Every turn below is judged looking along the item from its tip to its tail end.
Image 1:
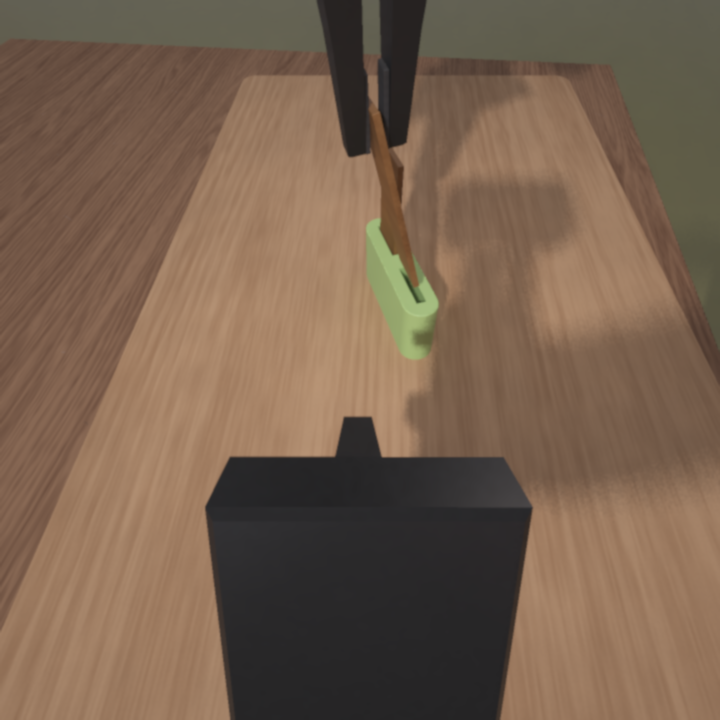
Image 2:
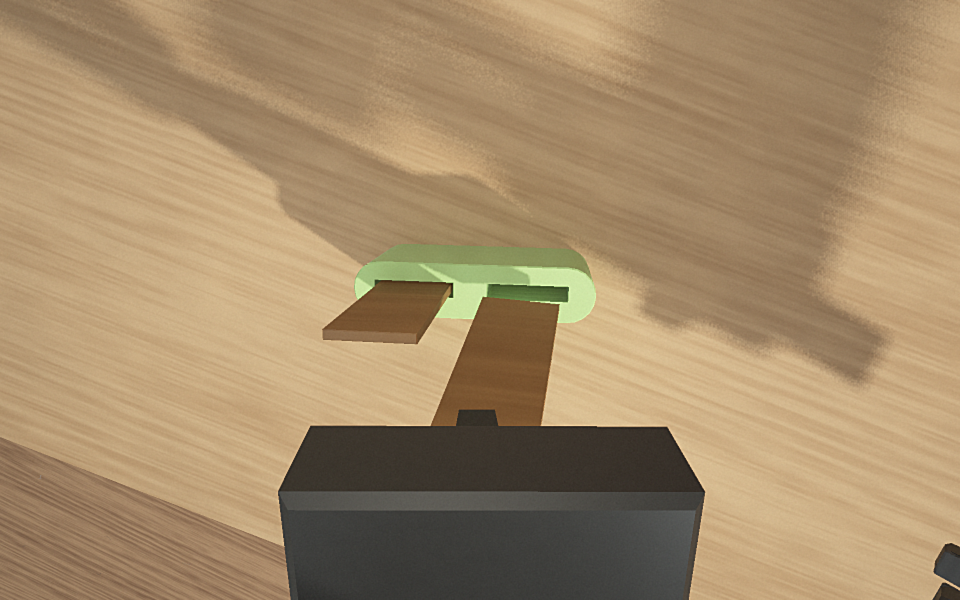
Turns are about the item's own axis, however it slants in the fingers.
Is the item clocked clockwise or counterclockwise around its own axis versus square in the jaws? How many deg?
2 degrees counterclockwise
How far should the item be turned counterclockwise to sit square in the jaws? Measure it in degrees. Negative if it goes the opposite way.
-2
